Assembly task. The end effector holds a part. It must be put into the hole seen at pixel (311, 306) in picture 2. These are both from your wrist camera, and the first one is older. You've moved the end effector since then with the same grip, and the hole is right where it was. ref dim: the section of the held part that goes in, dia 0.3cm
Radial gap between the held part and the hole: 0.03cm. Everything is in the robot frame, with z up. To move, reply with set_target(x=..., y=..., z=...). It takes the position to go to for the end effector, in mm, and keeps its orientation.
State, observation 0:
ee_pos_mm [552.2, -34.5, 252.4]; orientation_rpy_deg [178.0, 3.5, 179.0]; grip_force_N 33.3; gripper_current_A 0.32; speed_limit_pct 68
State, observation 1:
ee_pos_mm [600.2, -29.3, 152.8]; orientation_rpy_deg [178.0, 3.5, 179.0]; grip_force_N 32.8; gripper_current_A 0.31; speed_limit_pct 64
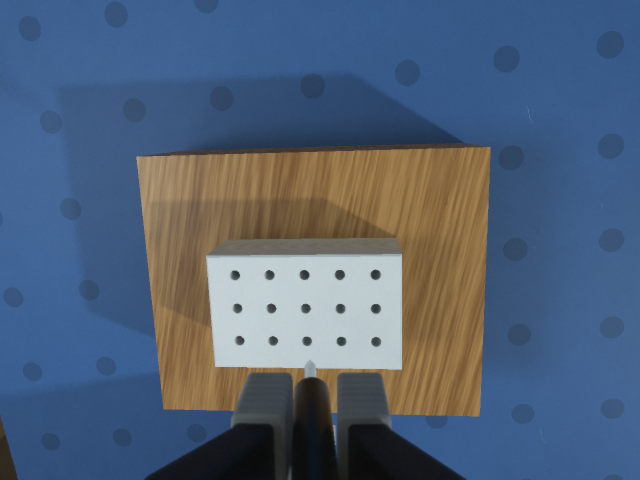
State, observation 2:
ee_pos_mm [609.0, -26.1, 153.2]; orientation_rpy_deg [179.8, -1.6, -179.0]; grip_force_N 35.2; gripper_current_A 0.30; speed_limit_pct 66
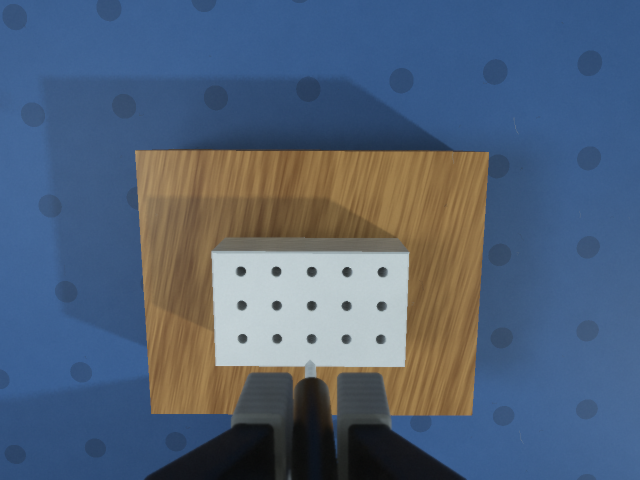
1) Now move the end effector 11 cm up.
set_target(x=609.0, y=-26.1, z=263.2)
